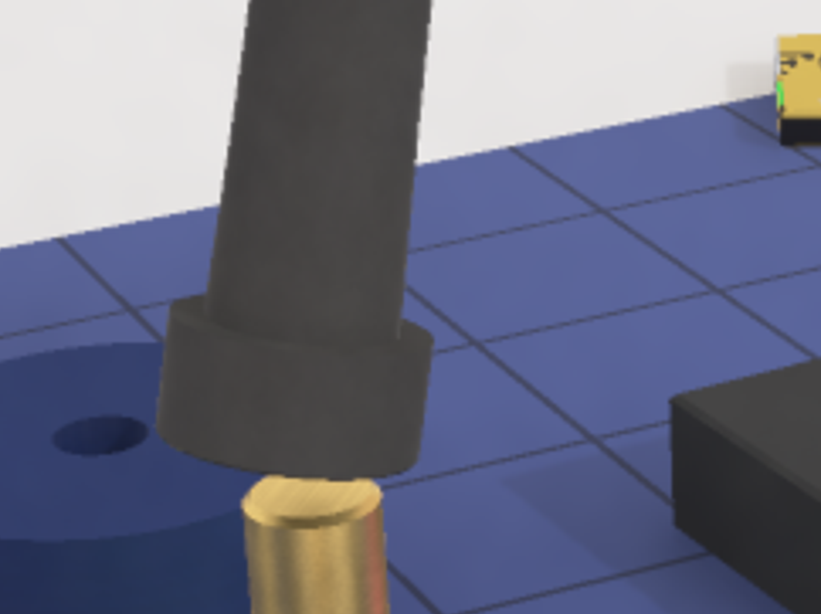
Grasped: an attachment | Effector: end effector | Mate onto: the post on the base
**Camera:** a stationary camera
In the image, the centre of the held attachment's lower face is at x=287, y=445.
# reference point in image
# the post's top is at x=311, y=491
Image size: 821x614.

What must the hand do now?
Swing the attachment's upper end 11° left and 10° toward the camera, pivoting on its leading end. Move the attachment 1.4 mm right and 3.7 mm away from the camera. Then guide it straight on.
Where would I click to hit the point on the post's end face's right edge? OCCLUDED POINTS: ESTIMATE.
x=371, y=486
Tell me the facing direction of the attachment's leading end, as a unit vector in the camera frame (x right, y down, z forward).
[-0.13, 0.97, 0.22]
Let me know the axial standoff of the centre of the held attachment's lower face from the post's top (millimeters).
5.2 mm
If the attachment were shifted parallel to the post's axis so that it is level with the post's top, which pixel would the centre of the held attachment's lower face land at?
x=292, y=515
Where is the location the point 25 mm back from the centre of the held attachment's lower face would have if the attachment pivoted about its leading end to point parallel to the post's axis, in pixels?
x=258, y=94
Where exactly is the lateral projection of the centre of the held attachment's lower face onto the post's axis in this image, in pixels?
x=305, y=422
